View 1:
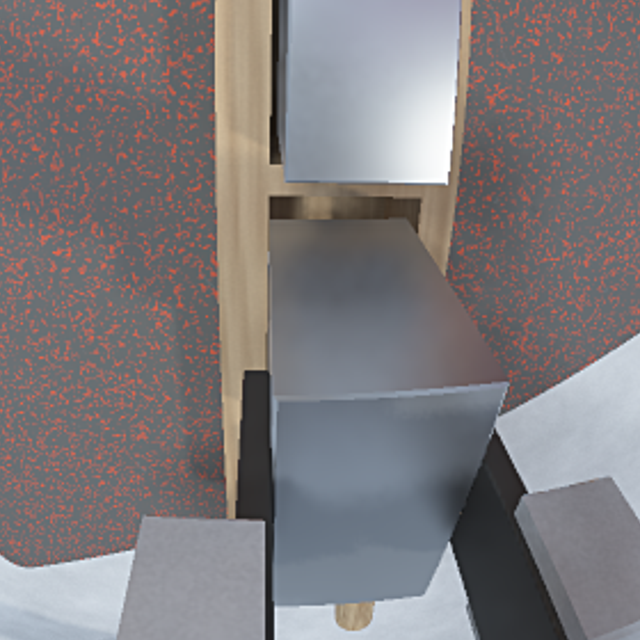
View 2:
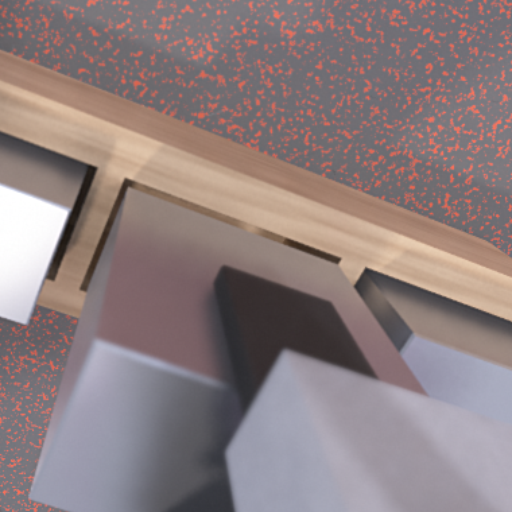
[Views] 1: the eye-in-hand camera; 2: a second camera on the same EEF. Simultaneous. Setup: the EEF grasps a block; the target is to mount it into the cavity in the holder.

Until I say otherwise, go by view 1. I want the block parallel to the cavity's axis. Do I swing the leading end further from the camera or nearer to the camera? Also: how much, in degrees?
2 degrees further

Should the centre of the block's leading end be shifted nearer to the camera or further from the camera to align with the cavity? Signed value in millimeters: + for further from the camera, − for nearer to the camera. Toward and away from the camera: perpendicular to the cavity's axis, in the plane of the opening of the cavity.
0
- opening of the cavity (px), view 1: (338, 316)
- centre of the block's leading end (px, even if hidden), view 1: (331, 328)
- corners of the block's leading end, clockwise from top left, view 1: (271, 220), (403, 220), (378, 410), (270, 413)
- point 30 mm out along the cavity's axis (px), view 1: (356, 388)
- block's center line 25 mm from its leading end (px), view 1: (344, 393)
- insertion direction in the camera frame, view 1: [0.00, -0.31, 0.95]
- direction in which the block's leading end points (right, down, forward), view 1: [0.00, -0.34, 0.94]
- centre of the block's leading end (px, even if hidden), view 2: (210, 275)
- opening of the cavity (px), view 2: (209, 274)
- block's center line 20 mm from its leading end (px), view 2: (218, 321)
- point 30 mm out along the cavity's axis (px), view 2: (225, 348)
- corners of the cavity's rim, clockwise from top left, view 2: (124, 177), (342, 258), (282, 358), (79, 289)
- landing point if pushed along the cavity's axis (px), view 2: (209, 266)
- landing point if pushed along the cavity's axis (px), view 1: (329, 319)

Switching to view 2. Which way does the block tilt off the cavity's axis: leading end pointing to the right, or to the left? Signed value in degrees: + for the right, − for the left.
2

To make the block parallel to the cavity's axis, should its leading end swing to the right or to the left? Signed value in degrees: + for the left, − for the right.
2
